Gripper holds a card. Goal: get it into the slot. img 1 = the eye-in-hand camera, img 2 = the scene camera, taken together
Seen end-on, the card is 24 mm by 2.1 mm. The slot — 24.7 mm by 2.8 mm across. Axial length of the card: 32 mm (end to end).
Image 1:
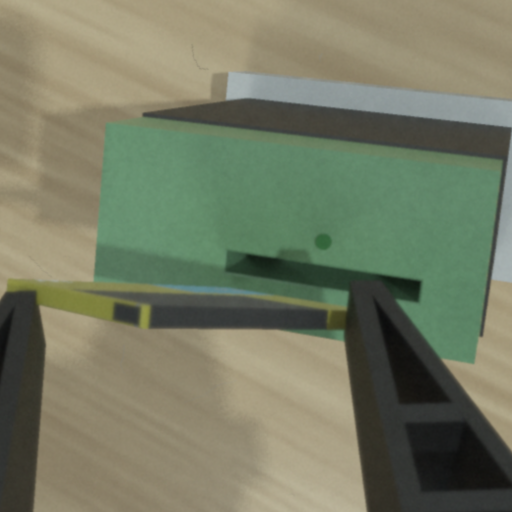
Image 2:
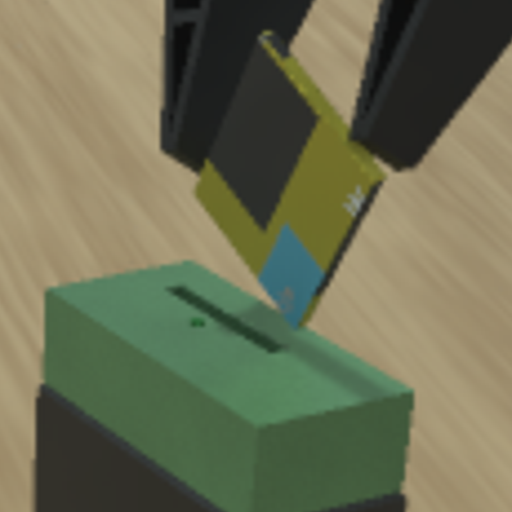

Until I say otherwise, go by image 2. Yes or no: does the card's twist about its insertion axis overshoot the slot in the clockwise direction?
No
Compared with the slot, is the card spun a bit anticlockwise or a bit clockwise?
anticlockwise
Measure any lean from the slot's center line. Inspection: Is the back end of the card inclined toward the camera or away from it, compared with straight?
The back end is inclined 32° toward the camera.
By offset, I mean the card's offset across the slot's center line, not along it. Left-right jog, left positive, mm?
2 mm
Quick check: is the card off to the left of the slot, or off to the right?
It's off to the right.
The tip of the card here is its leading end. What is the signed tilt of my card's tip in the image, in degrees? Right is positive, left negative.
-13°
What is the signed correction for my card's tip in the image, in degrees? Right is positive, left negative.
13°
